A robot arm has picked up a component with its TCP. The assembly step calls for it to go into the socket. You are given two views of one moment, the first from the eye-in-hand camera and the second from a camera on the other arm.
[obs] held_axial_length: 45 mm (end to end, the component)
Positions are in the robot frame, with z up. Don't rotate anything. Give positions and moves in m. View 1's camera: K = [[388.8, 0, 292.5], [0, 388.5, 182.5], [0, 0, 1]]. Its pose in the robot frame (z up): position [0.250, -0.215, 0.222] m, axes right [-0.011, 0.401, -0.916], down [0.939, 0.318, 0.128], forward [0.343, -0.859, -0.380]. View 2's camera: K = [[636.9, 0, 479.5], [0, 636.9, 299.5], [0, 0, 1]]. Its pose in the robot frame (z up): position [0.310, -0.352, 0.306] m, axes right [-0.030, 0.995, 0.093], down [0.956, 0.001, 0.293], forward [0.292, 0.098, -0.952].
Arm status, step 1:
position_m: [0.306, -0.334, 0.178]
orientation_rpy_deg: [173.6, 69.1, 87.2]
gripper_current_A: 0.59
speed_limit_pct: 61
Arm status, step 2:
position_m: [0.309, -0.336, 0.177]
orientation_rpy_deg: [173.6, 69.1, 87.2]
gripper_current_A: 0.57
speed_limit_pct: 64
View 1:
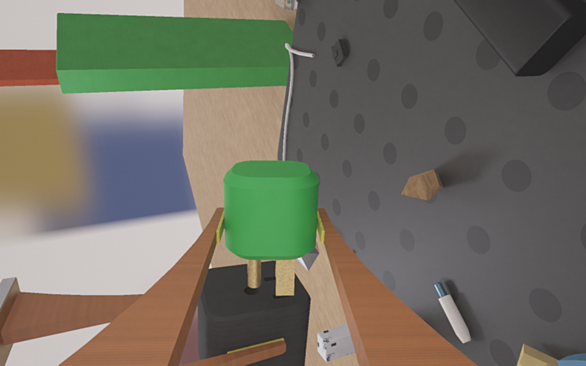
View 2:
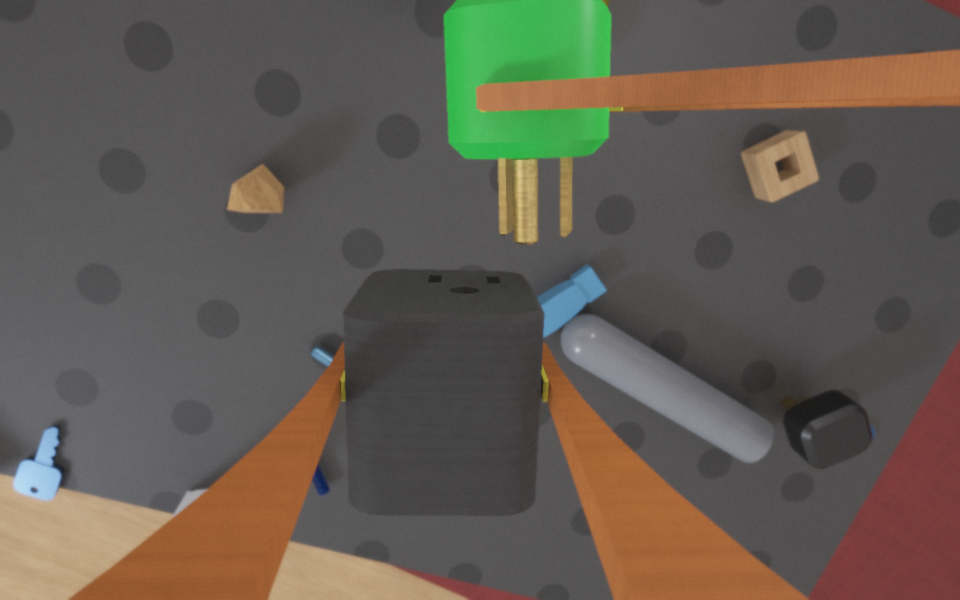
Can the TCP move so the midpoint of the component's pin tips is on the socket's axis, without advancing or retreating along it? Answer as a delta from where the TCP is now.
[0.000, -0.013, -0.003]
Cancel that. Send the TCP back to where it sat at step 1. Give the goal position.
[0.306, -0.334, 0.178]
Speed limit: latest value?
64%
